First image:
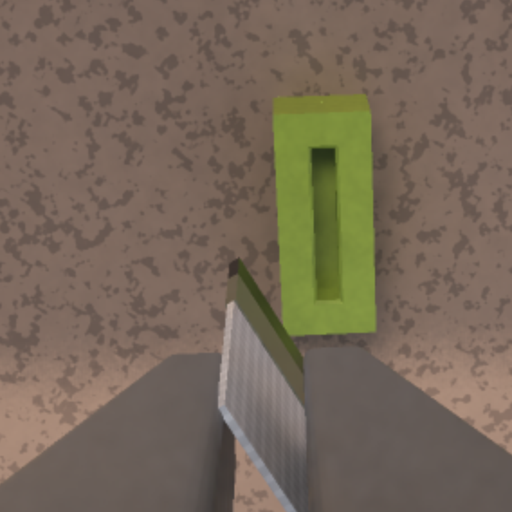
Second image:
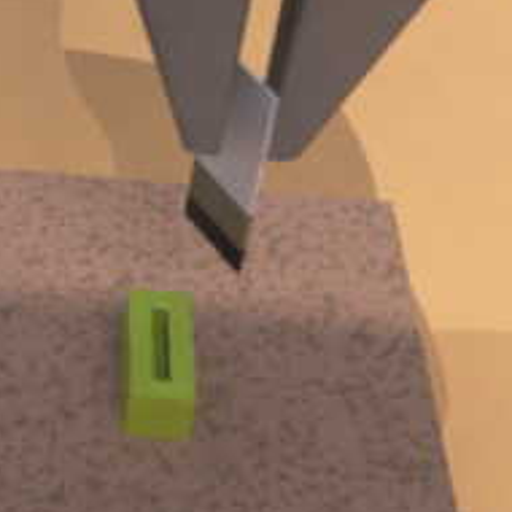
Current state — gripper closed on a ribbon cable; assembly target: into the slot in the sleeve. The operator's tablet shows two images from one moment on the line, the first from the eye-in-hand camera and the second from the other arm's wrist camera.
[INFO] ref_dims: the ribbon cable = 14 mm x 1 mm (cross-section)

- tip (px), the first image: [276, 326]
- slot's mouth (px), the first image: [325, 226]
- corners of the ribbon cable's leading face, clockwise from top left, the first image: [229, 262], [239, 257], [322, 386], [312, 392]
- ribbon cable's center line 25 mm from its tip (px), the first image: [275, 461]
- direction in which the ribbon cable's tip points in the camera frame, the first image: [-0.05, -0.36, 0.93]
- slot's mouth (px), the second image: [161, 341]
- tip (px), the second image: [212, 241]
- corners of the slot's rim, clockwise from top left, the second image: [152, 305], [168, 306], [170, 380], [154, 378]
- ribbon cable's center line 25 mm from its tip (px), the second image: [242, 94]
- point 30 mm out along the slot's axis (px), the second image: [192, 184]
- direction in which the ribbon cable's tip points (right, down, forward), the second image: [-0.02, 0.76, 0.65]
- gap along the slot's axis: 17.0 mm
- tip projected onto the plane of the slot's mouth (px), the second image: [193, 326]
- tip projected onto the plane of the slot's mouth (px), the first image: [277, 266]

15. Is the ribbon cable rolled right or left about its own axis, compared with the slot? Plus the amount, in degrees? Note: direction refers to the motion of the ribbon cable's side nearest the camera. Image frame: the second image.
right, 28.1 degrees

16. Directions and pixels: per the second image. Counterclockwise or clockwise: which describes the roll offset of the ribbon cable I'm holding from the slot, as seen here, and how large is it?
Counterclockwise, 28.1°.

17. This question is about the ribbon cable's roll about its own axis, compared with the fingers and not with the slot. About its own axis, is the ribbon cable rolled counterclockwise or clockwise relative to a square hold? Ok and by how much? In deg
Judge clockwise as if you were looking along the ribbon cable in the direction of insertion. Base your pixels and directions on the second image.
counterclockwise, 28.1 degrees

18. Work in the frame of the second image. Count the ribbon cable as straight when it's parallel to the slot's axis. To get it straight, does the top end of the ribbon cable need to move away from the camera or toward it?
Toward

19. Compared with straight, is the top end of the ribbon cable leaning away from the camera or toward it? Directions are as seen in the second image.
Away

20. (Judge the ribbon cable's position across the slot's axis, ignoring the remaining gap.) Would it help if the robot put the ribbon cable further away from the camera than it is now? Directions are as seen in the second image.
No

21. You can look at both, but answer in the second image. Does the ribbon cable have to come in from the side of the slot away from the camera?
Yes

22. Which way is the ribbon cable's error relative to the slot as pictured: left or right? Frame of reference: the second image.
Right

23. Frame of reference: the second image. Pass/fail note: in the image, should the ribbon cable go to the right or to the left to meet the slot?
To the left
